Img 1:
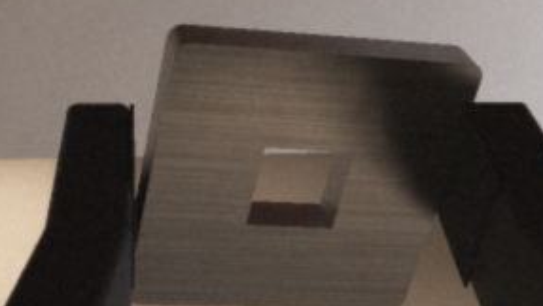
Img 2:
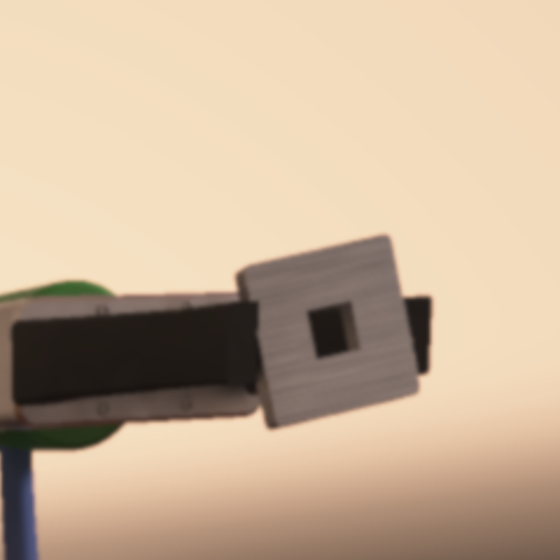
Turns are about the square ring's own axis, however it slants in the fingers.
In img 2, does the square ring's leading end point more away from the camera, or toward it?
Toward

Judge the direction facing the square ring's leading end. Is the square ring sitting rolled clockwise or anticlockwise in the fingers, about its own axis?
Anticlockwise
